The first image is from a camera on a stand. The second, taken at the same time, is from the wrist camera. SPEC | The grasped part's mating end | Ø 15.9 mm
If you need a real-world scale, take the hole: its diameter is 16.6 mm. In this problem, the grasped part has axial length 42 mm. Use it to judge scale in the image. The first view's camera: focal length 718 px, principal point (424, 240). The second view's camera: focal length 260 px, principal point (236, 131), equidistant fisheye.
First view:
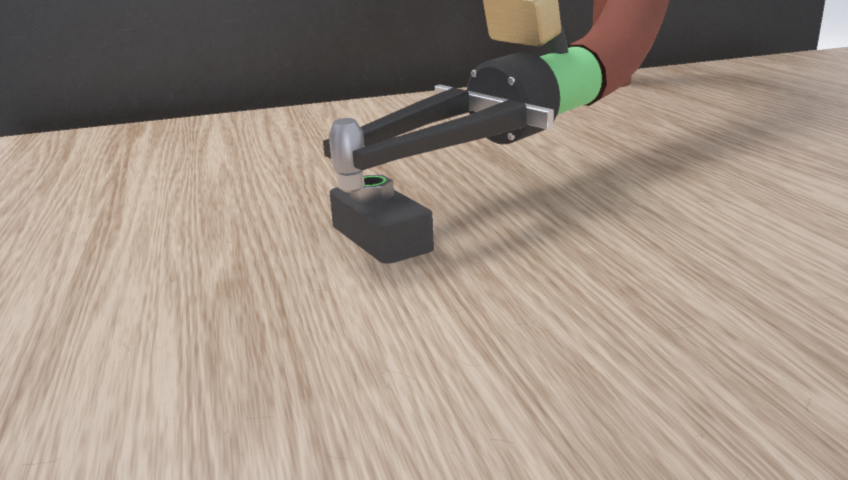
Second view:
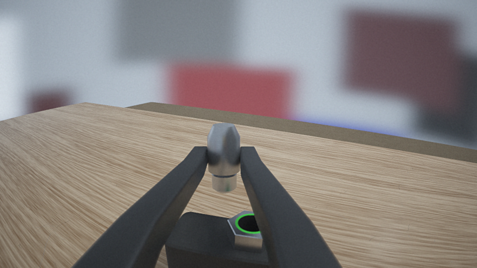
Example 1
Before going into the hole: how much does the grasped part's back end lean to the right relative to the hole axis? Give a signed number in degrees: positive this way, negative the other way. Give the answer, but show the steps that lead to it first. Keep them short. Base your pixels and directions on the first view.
Leading end at (351, 188)
30 mm back along its center line: (346, 141)
If it were straight, that would be at (347, 140)
The difference has a component of 0.7 px to the left
At about 1.71 px/mm, that's 0.7 / 1.71 = 0.4 mm
Its back end leans asin(0.4 / 30) = 1° that way, so its leading end points to the right
Answer: -1
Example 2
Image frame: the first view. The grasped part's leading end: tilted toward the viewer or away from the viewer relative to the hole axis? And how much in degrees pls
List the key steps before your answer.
If it were straight, the grasped part would be seen about 71° from end-on
It's seen about 68° from end-on
Its back end leans 71 - 68 = 3° toward the viewer, so its leading end points away from the viewer
Answer: Away, 3°
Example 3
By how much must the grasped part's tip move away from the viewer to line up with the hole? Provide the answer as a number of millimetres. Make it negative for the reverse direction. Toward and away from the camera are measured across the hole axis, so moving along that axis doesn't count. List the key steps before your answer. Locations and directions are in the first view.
The first view: leading end at (351, 188), hole at (370, 180)
The second view: leading end at (224, 189), hole at (252, 223)
Let g be the gap along the axis, d the offset away from the first view's camera, and s the offset to the right in the first view
s ≈ -12.4 mm
In the first view it looks -4.0 mm out along the axis: 0.95 g + 0.32 d = -4.0
In the second view it looks -19.6 mm across the axis (right is positive): 0.86 d - 0.51 s = -19.6
Solving: g = 5.9 mm, d = -30.1 mm
Answer: 30.1
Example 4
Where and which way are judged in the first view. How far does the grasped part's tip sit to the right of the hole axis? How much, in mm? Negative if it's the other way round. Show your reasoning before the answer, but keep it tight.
Leading end at (351, 188), hole at (370, 180)
Gap along the axis ≈ 6.0 mm
Pushed straight in, it lands at (352, 198)
Its miss has a component of 19.8 px to the left
Scale that way ≈ 1.6 px/mm
Offset = 19.8 / 1.6 = 12.4 mm
Answer: -12.4
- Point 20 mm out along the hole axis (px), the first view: (368, 151)
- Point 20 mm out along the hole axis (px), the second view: (255, 192)
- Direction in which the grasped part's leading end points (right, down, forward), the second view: [0.00, 0.97, 0.23]
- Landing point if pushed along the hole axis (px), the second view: (224, 197)
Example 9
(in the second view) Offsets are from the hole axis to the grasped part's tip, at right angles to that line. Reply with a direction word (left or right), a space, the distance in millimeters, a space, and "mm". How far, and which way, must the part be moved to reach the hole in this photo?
right 17.6 mm
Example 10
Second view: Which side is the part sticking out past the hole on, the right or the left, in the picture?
left
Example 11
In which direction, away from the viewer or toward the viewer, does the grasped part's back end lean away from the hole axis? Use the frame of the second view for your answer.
Away
